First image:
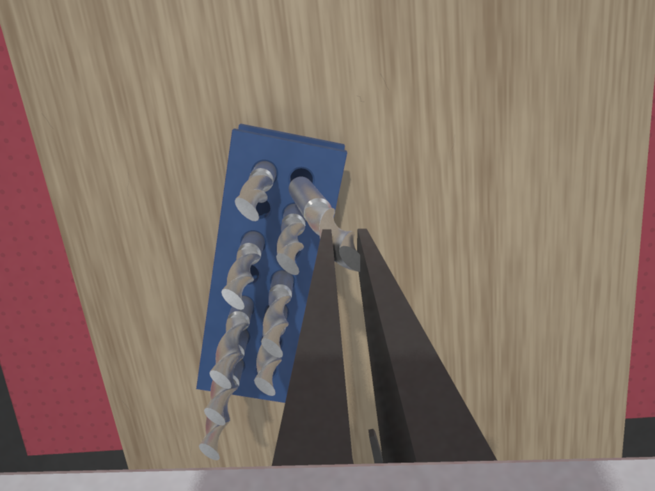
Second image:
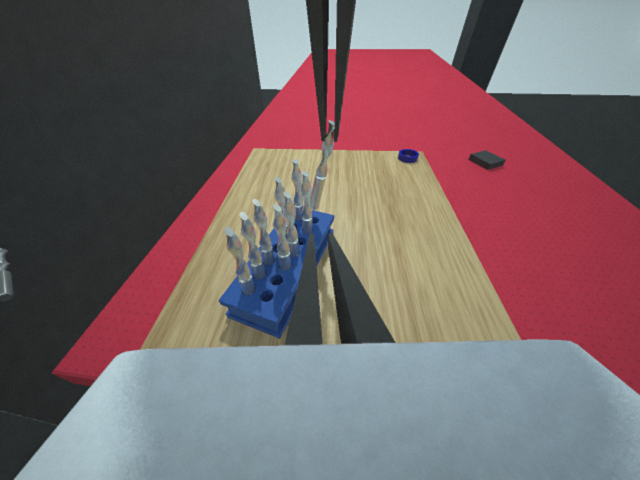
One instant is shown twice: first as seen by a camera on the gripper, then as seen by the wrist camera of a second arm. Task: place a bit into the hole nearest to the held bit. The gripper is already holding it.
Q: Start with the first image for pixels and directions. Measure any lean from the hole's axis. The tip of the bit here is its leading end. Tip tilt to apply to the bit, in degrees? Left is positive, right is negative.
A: -11°

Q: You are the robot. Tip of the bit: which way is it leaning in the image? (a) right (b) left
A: b
